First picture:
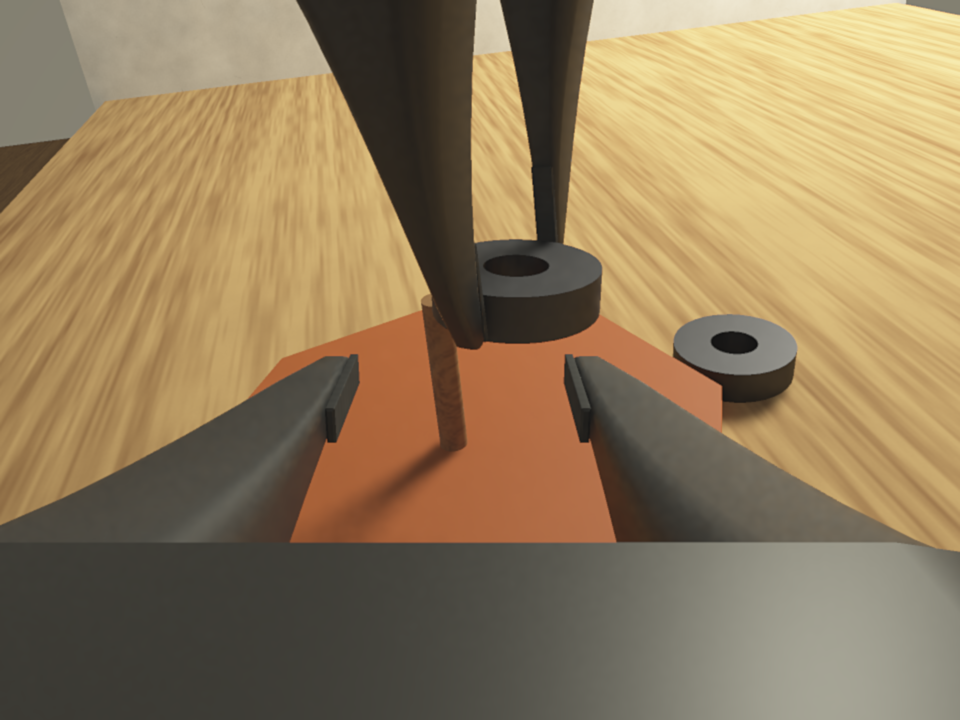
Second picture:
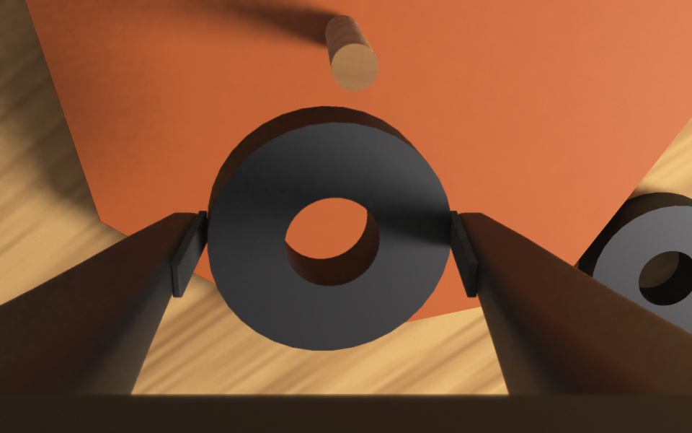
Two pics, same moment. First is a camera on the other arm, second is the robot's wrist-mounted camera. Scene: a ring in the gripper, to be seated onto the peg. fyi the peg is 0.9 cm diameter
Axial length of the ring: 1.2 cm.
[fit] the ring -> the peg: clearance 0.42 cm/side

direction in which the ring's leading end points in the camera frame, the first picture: [0.01, 0.90, 0.44]
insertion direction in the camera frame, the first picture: [0.08, 0.85, 0.52]
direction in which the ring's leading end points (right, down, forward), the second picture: [-0.16, -0.36, 0.92]
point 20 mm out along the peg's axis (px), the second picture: (361, 87)
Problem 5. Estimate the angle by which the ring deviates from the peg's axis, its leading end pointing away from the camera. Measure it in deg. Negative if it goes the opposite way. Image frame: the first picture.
-5
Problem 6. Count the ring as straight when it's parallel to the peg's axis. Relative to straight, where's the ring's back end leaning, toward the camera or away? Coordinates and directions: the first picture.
It's leaning away from the camera.
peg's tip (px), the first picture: (435, 299)
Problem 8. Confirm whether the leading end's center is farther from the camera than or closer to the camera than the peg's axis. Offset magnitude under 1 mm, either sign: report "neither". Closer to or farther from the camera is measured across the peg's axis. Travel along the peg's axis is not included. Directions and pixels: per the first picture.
closer
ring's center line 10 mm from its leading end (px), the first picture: (516, 274)
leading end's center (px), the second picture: (323, 218)
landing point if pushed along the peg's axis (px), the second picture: (323, 210)
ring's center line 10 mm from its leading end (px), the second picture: (330, 237)
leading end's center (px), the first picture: (515, 309)
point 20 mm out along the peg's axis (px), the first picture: (427, 235)
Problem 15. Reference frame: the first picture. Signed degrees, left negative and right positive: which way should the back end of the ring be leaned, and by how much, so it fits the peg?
-4°
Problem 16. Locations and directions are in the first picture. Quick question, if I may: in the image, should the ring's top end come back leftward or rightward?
It should come back 4° leftward.
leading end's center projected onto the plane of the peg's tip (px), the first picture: (516, 323)
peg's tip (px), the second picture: (354, 67)
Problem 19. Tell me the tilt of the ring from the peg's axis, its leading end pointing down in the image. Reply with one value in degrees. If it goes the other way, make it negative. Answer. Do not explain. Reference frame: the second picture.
-1
